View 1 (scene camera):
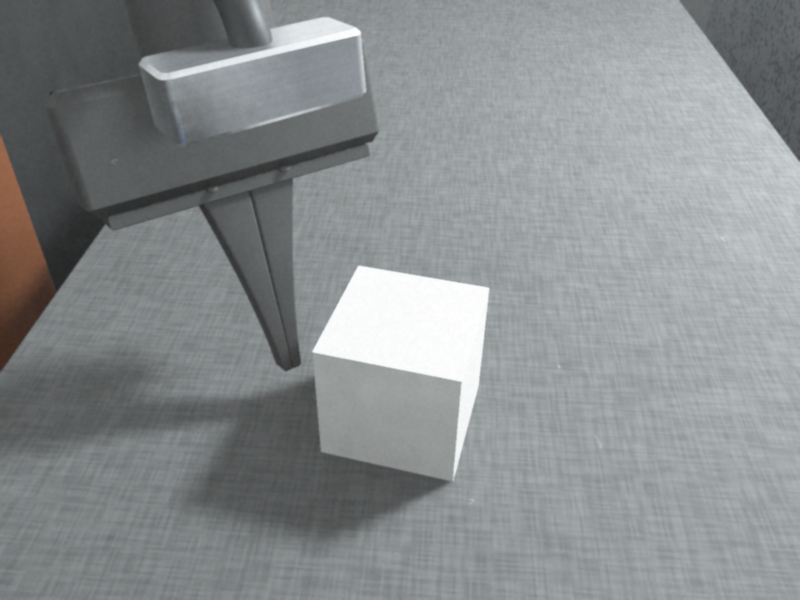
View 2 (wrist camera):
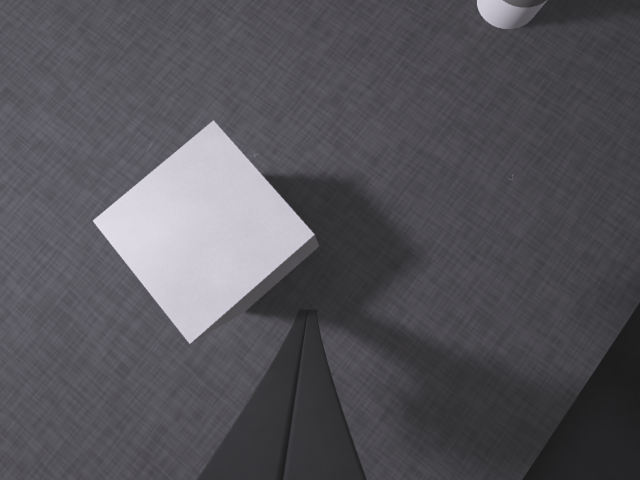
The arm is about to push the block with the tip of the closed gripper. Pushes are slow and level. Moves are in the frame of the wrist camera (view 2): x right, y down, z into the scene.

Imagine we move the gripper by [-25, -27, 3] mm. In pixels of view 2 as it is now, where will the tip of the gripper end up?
[264, 267]

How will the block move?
It slides along with almost no turn.
